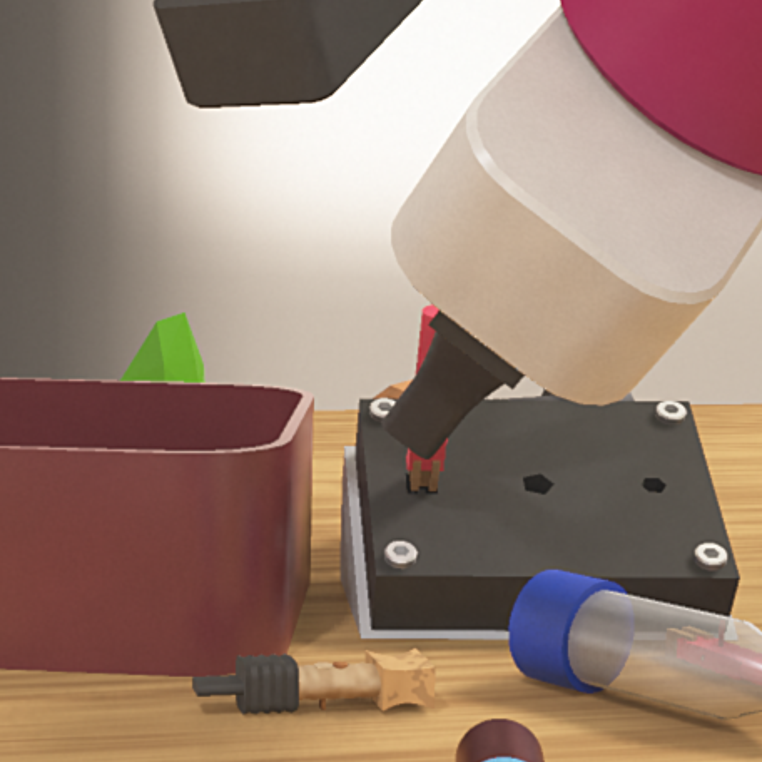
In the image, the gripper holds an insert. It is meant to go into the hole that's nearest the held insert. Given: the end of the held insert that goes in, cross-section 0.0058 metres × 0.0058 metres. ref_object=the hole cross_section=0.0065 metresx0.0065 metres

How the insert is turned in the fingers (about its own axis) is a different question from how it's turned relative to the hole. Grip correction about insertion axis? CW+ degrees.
+30°
